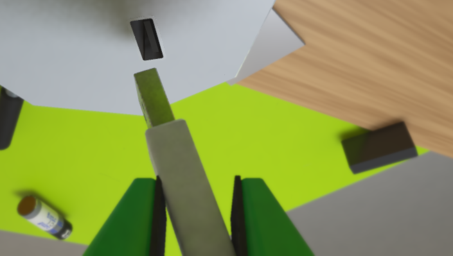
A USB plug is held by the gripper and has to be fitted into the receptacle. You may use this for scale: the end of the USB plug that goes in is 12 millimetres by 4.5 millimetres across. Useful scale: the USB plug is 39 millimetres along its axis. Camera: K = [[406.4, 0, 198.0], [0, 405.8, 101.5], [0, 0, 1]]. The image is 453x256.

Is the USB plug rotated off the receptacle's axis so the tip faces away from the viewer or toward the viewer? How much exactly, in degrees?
toward, 10°

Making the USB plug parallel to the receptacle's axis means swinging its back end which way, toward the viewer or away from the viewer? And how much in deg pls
toward, 10°

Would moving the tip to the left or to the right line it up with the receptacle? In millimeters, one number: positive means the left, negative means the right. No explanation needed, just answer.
-0.1

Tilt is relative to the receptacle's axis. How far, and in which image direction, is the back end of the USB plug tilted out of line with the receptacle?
17° to the right

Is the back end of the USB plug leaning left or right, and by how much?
Right, 17°

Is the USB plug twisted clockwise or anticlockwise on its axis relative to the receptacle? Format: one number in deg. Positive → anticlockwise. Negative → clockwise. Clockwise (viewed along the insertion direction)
-7

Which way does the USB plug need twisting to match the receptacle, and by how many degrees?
Counterclockwise, 7°

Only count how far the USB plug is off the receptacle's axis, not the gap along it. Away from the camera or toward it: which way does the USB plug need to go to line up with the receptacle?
away
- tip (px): [146, 84]
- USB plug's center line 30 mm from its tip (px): [198, 230]
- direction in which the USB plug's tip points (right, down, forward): [-0.35, -0.85, 0.40]
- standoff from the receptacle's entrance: 13.3 mm
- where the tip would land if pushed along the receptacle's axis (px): [147, 38]
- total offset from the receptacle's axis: 0.7 mm
